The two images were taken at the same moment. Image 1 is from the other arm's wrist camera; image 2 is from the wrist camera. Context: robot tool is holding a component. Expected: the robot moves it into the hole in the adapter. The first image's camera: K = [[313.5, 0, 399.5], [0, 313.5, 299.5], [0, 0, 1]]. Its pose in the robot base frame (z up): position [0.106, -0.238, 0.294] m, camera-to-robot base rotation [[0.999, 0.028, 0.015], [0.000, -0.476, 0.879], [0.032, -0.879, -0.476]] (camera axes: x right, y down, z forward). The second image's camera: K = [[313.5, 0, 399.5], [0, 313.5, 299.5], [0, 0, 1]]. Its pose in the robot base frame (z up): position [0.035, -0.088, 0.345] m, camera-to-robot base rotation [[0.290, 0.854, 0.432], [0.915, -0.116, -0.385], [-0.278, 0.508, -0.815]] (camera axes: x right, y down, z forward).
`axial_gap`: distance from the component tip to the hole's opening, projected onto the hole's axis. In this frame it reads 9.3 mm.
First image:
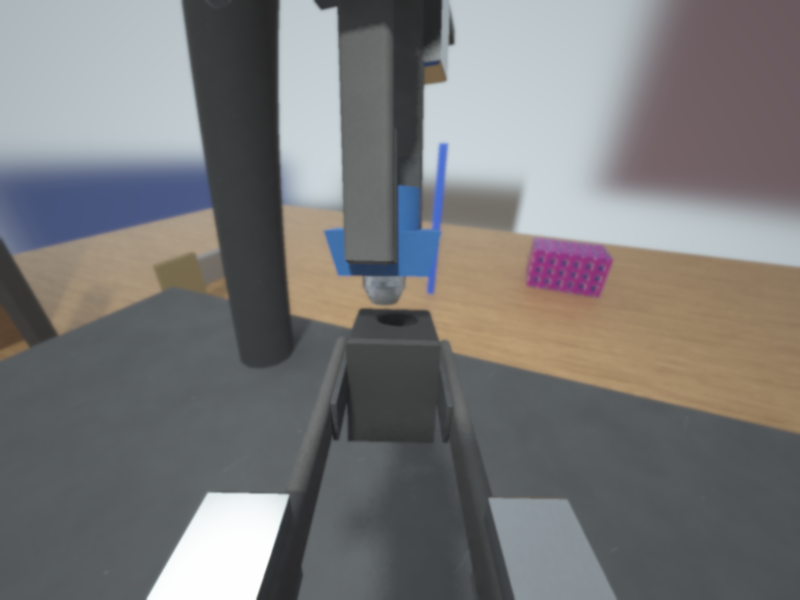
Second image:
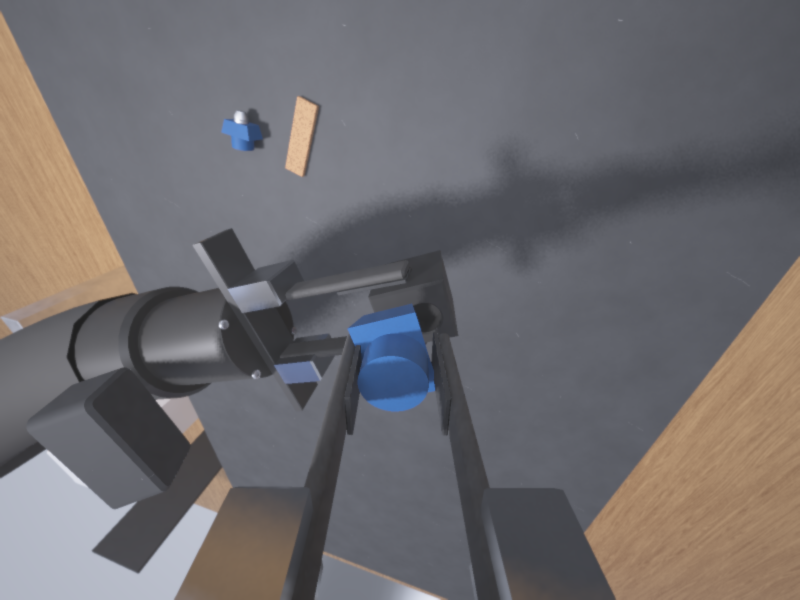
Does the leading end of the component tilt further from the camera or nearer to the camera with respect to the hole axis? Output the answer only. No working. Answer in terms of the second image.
Further

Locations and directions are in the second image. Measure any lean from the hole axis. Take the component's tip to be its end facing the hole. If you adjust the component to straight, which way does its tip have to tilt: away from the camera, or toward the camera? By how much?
Toward the camera, 1.6 degrees

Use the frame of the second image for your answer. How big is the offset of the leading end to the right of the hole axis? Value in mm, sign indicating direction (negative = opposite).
-10.6

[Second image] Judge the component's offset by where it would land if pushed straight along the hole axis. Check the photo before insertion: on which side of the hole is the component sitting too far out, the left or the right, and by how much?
The left, 10.6 mm
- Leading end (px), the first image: (384,301)
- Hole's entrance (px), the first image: (397,318)
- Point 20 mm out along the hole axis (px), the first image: (399,267)
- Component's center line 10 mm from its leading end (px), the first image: (384,273)
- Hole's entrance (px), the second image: (424,318)
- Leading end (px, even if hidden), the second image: (399,325)
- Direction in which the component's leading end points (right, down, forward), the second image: [0.06, -0.45, 0.89]
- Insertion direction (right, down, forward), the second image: [0.08, -0.47, 0.88]
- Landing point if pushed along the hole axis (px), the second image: (401,314)
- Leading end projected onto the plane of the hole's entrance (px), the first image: (383,326)

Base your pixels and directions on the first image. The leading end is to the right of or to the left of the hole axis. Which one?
Left

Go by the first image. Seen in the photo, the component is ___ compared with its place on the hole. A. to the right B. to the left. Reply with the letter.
B
